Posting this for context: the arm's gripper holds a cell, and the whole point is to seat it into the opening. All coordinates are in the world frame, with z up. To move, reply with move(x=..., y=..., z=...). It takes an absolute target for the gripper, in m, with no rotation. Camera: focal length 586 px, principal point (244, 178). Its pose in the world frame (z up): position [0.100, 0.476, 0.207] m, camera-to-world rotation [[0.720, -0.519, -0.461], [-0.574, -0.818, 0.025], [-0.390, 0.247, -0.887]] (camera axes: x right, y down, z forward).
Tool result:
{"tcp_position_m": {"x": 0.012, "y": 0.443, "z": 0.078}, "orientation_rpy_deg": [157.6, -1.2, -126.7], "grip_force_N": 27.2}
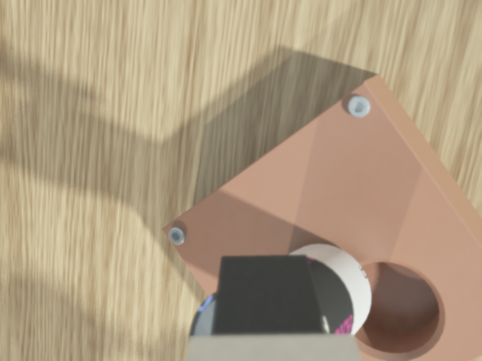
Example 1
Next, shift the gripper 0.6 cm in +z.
move(x=0.012, y=0.443, z=0.084)
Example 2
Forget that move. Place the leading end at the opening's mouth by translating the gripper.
move(x=0.025, y=0.426, z=0.073)
